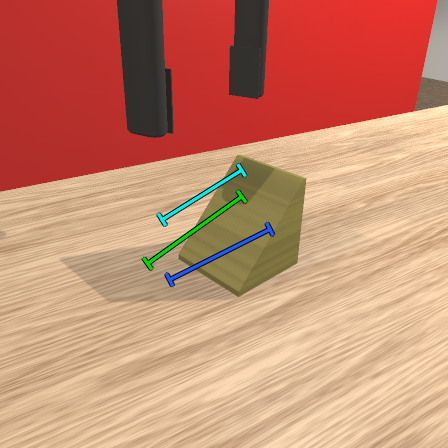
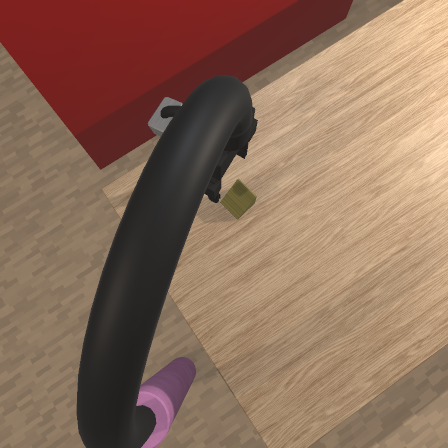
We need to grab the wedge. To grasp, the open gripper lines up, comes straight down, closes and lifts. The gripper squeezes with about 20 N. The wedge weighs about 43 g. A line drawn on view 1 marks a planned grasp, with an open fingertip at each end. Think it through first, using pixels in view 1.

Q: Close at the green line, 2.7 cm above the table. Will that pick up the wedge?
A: Open fingertips: (147, 263) and (241, 196)
Way in: a finger hits the wedge at (259, 163).
Answer: No
